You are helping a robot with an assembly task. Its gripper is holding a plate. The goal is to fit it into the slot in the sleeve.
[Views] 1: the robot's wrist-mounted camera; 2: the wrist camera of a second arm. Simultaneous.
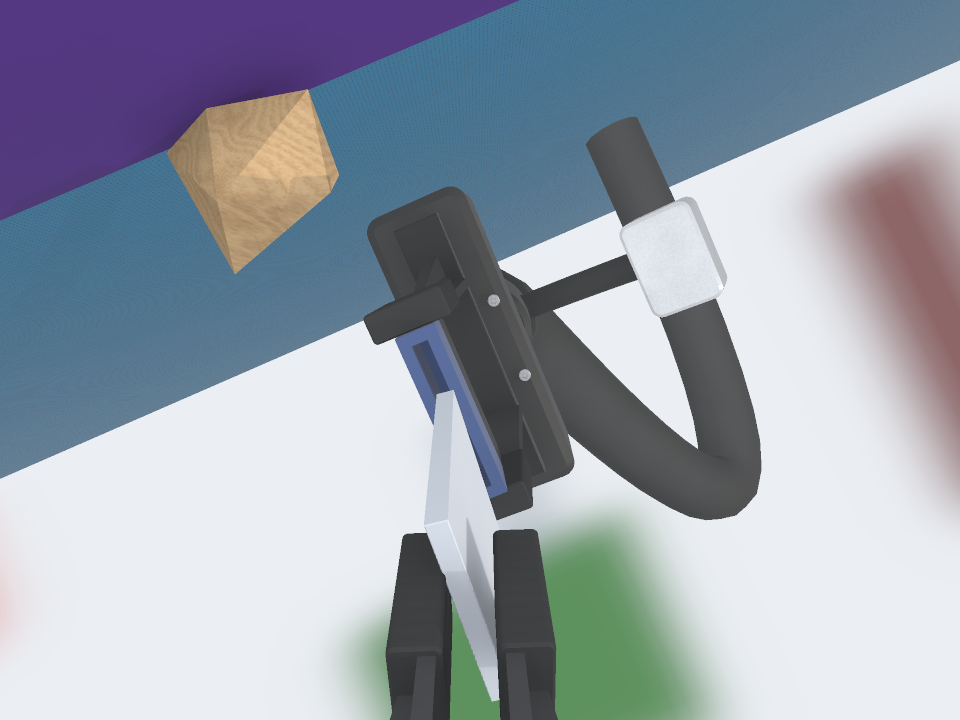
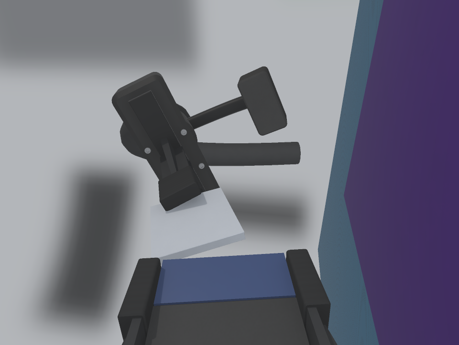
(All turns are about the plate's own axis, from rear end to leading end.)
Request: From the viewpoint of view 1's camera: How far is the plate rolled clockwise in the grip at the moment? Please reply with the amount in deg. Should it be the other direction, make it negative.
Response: -14
